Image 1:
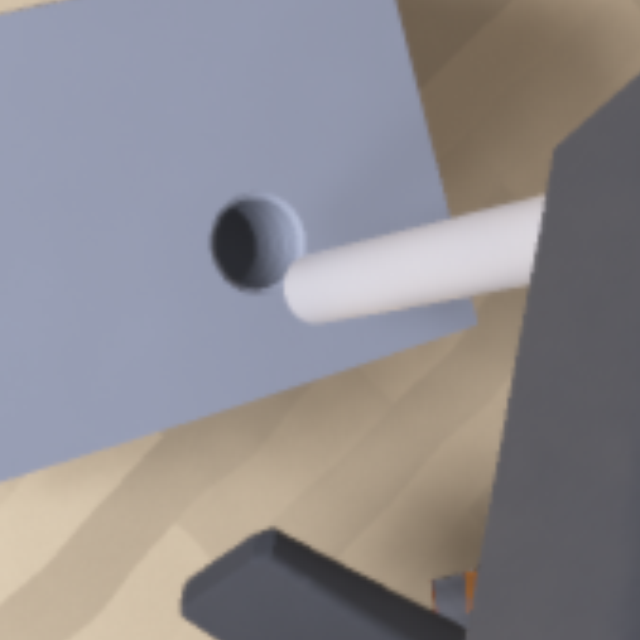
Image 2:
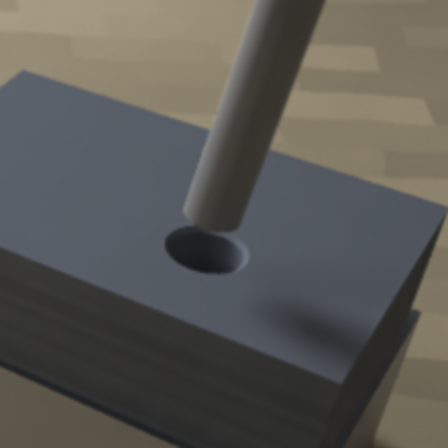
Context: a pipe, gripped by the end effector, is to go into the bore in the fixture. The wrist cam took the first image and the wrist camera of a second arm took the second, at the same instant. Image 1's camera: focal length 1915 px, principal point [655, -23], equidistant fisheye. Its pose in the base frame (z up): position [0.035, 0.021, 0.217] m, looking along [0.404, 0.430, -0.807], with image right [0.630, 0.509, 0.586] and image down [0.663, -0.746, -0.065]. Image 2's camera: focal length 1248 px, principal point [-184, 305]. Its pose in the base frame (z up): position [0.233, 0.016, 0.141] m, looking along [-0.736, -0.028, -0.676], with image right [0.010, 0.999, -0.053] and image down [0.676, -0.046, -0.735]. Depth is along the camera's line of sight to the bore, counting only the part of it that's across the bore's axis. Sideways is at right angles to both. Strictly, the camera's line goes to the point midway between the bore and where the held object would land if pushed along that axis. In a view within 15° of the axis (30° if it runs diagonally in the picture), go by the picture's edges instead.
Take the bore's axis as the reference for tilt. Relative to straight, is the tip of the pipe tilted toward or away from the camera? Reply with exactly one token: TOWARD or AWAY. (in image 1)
TOWARD

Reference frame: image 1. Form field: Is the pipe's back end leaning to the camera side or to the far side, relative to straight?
The back end leans 3° to the far side.

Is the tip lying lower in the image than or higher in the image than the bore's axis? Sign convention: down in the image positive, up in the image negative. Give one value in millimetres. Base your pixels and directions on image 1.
+5

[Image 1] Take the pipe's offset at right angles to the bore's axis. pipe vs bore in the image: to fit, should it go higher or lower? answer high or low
high

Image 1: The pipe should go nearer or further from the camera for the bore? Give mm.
Nearer, 2 mm.

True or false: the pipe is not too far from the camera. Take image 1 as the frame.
False
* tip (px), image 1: [315, 288]
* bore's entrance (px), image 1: [258, 243]
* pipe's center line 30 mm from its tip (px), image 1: [471, 254]
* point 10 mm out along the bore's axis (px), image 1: [296, 241]
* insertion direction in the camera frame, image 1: [-0.57, 0.15, 0.81]
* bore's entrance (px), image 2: [206, 249]
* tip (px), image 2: [212, 216]
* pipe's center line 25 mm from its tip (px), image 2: [278, 32]
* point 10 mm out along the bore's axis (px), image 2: [221, 186]
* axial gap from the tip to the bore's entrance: 9 mm
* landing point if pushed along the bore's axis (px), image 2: [198, 272]
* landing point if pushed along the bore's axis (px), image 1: [281, 289]

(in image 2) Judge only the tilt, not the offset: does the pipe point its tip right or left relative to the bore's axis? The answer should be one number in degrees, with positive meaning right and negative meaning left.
-6

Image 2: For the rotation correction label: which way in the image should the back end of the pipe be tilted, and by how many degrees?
Left, 6°

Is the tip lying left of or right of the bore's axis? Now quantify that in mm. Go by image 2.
0 mm
